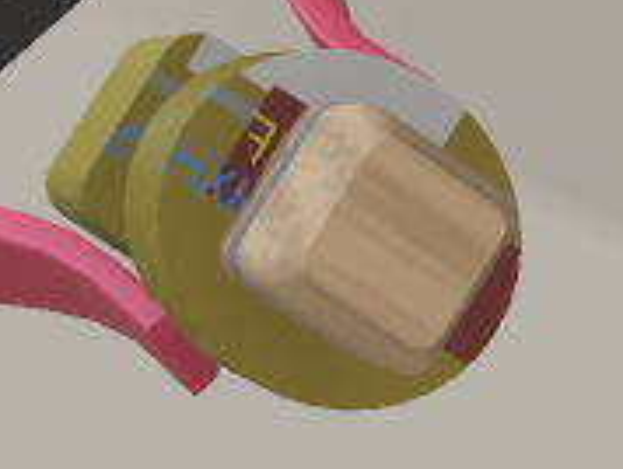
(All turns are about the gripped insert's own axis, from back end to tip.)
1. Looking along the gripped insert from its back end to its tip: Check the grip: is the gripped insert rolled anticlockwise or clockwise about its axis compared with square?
clockwise

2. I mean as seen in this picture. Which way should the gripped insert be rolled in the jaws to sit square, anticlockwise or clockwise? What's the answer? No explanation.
clockwise

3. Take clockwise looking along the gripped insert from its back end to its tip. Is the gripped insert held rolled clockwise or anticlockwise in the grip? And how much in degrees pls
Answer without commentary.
16° clockwise

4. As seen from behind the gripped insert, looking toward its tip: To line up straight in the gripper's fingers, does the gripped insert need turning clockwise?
no

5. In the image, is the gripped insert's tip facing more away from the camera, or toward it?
toward
